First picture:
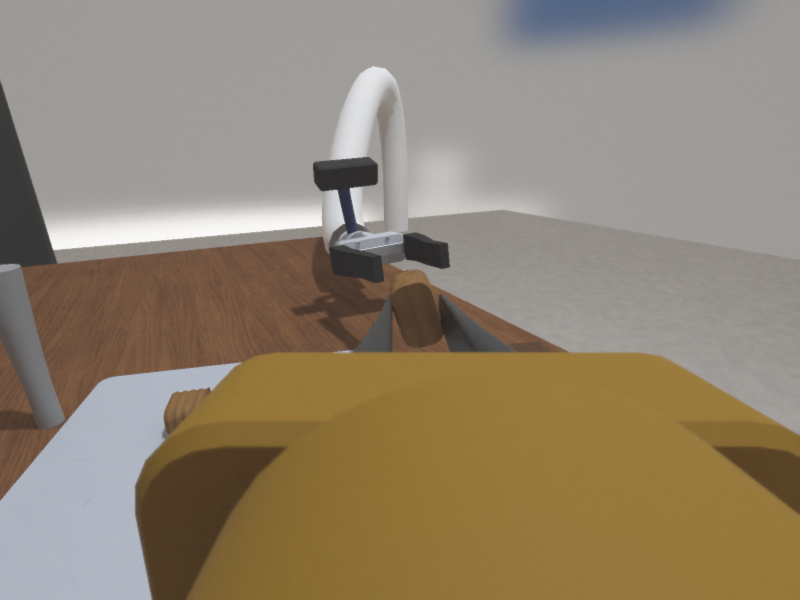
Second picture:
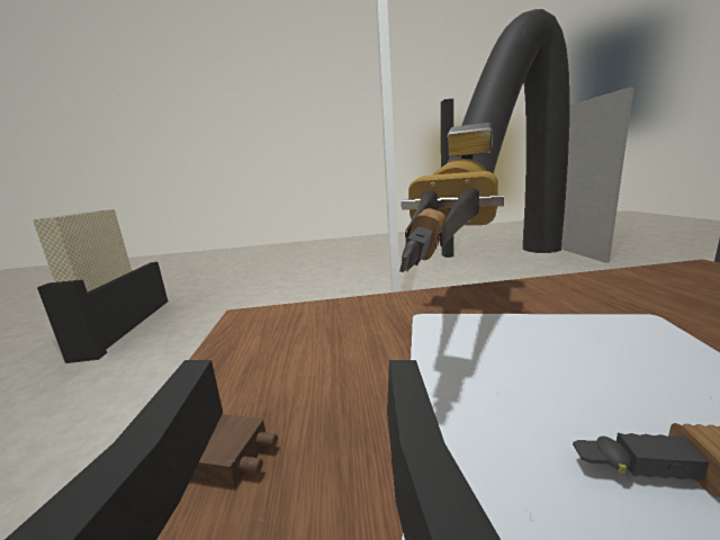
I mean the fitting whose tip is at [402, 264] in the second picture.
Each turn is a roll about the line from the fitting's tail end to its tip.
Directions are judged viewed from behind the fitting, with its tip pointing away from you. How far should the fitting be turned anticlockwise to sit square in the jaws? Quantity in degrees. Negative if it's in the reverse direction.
-18
